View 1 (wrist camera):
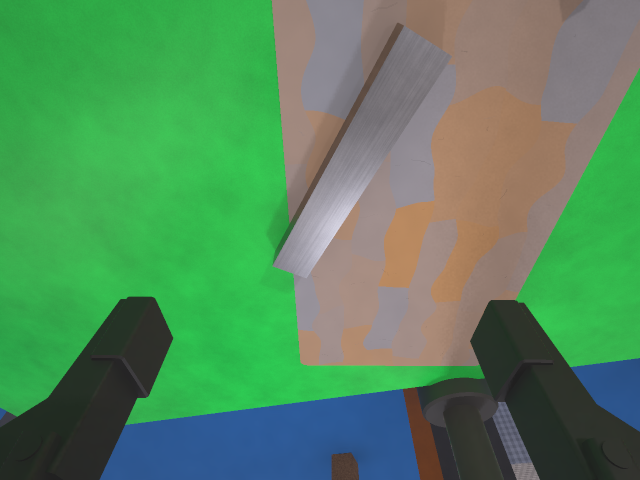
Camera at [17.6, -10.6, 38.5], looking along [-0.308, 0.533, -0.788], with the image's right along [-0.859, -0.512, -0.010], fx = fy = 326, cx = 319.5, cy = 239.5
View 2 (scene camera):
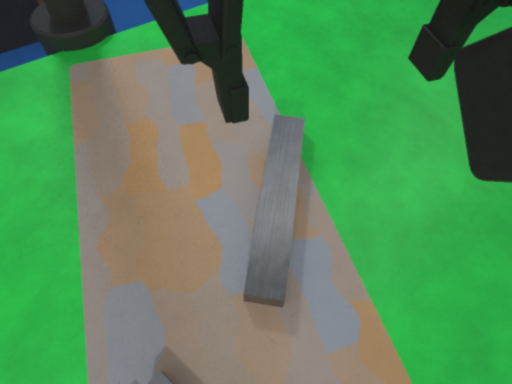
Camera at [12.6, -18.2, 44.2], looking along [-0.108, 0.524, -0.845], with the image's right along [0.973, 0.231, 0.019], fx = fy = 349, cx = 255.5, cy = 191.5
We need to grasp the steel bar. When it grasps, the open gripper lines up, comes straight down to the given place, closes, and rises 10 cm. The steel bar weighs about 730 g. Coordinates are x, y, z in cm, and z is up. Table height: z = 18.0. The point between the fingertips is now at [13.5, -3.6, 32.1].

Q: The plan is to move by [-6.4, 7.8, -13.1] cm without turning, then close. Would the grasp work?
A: No.

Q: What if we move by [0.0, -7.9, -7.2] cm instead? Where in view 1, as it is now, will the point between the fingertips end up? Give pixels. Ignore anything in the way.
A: [437, 33]

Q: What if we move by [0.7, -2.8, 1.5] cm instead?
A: [358, 298]
